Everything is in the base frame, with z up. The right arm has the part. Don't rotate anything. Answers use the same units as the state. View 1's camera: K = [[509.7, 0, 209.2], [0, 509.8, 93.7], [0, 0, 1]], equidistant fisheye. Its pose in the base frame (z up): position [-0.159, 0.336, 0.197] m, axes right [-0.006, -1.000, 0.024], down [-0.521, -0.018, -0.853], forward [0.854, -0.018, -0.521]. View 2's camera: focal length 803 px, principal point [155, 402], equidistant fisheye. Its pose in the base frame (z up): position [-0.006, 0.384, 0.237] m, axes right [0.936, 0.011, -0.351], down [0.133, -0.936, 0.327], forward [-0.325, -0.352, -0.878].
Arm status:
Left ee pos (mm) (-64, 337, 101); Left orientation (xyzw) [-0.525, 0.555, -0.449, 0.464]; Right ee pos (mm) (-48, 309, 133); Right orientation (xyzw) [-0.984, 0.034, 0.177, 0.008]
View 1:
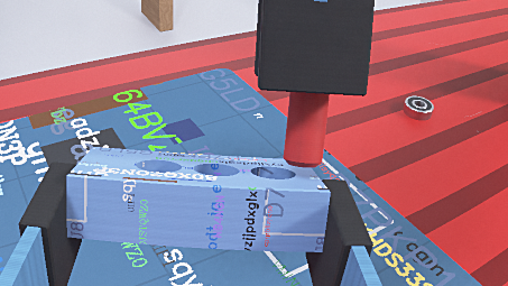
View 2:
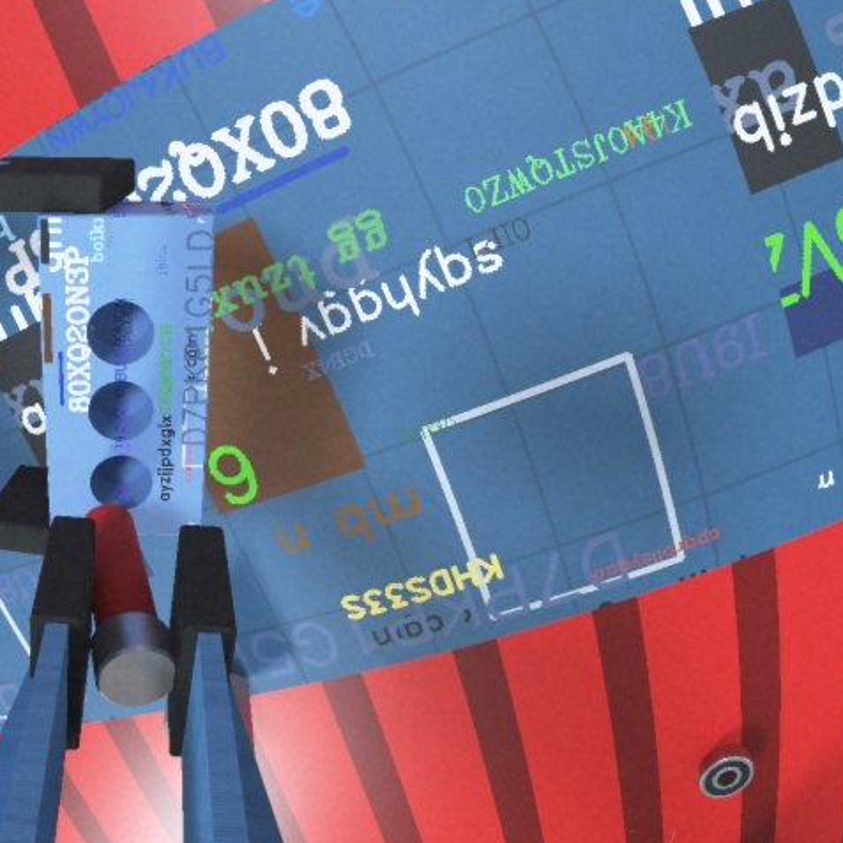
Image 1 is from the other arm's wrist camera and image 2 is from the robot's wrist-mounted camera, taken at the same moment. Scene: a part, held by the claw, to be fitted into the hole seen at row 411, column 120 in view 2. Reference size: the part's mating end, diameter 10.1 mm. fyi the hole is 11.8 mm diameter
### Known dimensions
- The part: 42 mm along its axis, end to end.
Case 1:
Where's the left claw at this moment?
(-64, 337, 101)
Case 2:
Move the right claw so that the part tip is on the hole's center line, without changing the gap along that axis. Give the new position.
(-45, 331, 133)
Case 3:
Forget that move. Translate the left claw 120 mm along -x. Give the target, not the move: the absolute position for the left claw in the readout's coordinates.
(-184, 337, 101)
